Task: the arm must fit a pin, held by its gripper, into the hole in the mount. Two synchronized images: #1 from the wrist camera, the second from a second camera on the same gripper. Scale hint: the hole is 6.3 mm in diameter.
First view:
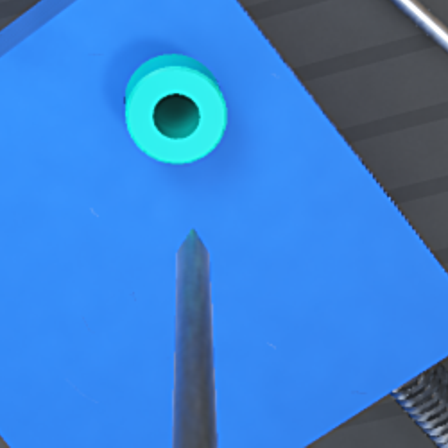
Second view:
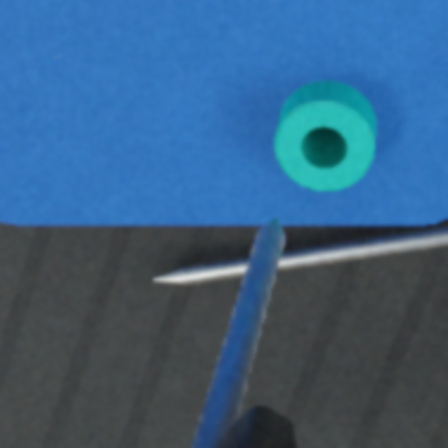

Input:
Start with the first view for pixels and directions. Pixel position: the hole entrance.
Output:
[176, 116]

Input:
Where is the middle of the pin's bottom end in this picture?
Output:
[193, 230]

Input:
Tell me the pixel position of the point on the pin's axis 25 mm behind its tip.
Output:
[194, 396]

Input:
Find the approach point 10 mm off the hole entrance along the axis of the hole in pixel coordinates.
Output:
[182, 143]

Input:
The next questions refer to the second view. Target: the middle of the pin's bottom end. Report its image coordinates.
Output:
[276, 219]

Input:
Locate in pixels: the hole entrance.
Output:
[324, 147]

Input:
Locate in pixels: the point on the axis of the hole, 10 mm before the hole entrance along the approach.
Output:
[318, 185]

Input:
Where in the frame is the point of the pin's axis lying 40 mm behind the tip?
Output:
[223, 403]

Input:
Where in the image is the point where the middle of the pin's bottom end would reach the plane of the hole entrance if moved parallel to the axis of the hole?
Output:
[294, 129]

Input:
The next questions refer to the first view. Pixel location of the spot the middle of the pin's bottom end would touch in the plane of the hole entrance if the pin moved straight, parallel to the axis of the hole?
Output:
[177, 151]

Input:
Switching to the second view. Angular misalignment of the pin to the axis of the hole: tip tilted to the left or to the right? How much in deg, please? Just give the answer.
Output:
Right, 1.9 deg

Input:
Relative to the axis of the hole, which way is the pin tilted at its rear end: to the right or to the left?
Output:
Left

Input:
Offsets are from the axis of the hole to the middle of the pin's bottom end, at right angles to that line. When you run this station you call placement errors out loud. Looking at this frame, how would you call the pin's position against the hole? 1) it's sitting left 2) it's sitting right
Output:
1

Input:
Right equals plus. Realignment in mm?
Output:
4.4 mm

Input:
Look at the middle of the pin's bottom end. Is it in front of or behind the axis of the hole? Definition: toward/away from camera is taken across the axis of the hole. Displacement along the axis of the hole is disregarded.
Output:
In front

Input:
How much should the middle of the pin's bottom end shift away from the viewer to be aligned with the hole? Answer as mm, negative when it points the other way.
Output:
2.0

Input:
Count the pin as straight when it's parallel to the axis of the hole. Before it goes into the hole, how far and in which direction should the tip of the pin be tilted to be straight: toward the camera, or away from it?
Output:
6.3° toward the camera

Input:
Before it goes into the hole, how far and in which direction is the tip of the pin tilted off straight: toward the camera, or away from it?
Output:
6.3° away from the camera

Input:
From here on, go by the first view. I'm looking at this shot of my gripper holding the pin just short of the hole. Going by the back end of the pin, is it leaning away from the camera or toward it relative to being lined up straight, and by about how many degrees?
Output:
Away from the camera, 3.5°

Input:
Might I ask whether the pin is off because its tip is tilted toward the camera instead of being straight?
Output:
Yes
